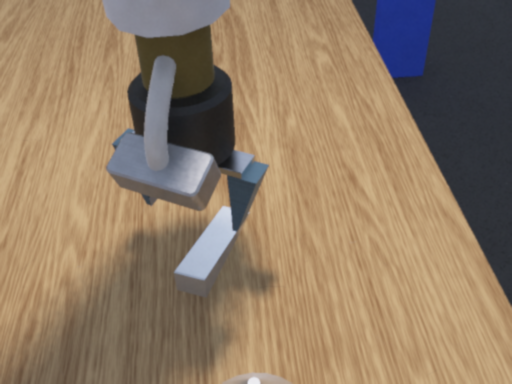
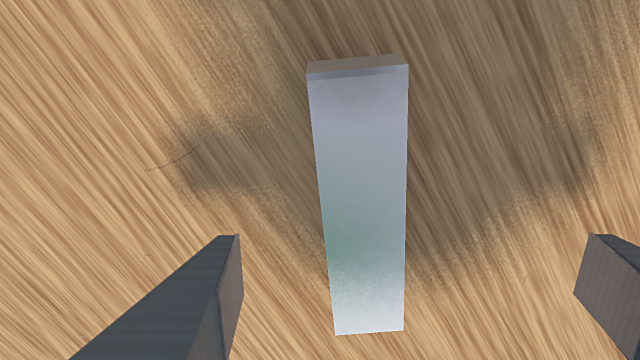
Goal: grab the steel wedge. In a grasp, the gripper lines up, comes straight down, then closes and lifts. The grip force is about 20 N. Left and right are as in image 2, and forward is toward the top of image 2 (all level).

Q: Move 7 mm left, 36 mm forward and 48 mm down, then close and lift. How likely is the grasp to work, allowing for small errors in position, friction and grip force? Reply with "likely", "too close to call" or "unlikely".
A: likely

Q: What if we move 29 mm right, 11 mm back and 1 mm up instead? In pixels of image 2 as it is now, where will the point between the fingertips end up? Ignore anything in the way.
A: [534, 309]

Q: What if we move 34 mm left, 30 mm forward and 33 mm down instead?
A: [266, 97]

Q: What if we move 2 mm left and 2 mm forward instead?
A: [402, 254]
